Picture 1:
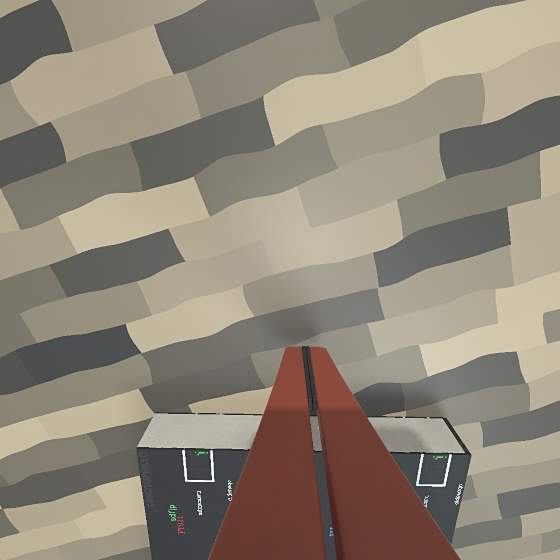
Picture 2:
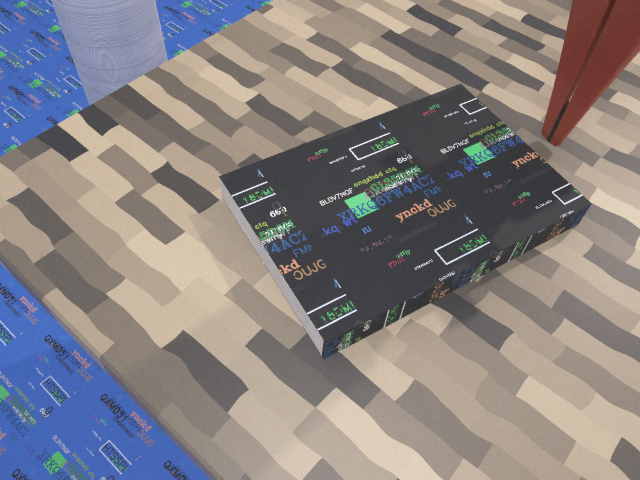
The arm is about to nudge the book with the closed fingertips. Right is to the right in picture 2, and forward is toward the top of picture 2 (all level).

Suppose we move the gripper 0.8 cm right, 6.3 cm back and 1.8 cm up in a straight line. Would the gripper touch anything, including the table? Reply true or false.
false
